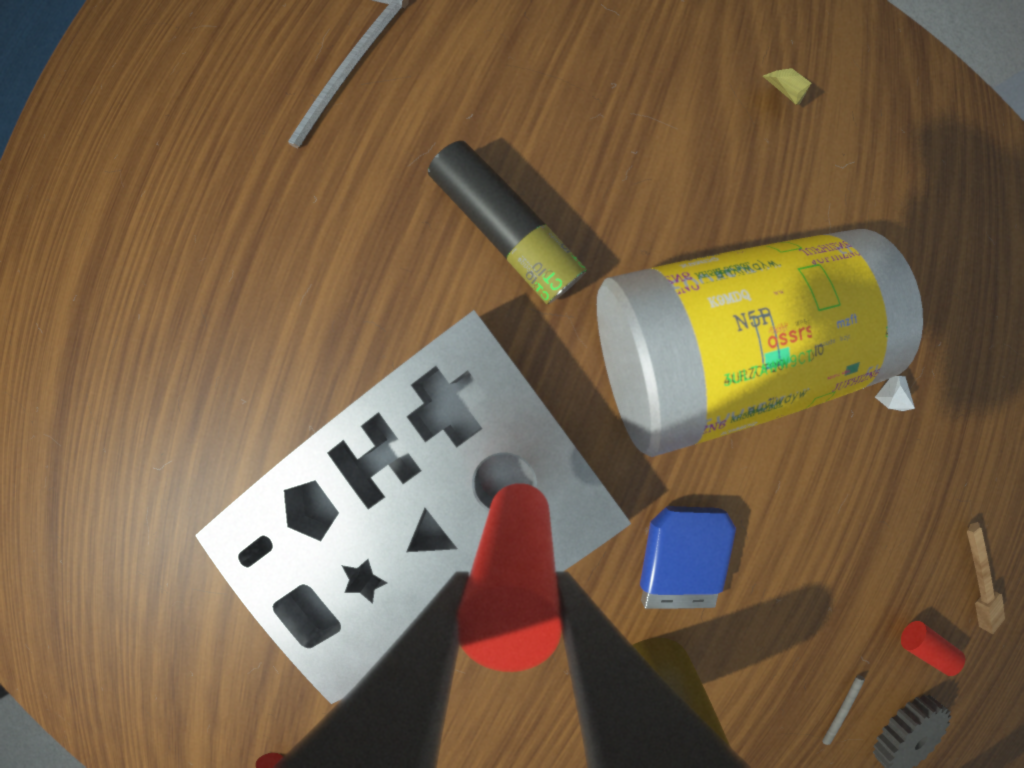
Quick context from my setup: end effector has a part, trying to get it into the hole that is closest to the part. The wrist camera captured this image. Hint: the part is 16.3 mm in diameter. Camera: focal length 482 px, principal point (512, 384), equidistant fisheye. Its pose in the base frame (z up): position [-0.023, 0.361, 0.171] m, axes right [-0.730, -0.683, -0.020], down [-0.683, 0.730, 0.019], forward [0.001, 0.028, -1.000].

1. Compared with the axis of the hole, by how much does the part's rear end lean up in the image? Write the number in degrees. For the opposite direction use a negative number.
-1
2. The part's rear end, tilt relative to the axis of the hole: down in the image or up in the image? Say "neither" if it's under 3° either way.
neither
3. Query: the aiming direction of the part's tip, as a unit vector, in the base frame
[0.00, -0.04, -1.00]
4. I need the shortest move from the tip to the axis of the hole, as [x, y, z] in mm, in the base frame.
[5.2, 2.0, 0.0]
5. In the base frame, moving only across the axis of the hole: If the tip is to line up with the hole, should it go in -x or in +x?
+x
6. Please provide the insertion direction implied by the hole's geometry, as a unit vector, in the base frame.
[0.00, 0.00, -1.00]
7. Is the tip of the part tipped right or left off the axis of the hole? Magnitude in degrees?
right, 1°
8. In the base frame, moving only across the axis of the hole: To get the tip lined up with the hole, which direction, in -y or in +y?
+y
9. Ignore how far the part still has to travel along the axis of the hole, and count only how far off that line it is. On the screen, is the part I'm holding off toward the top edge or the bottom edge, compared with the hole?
bottom
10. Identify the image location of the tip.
(519, 511)
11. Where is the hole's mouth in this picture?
(504, 484)
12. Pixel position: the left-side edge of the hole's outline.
(474, 484)
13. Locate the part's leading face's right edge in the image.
(549, 511)
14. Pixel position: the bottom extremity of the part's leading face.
(519, 538)
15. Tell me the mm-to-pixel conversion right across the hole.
3.1
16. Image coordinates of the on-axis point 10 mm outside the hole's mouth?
(503, 491)
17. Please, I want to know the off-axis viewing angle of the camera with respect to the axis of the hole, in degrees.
13°
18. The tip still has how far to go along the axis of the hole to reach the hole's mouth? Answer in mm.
Can't tell exactly from nearly end-on: roughly 19 to 36 mm. A look from the side would help.
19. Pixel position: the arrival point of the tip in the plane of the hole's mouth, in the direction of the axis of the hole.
(520, 490)
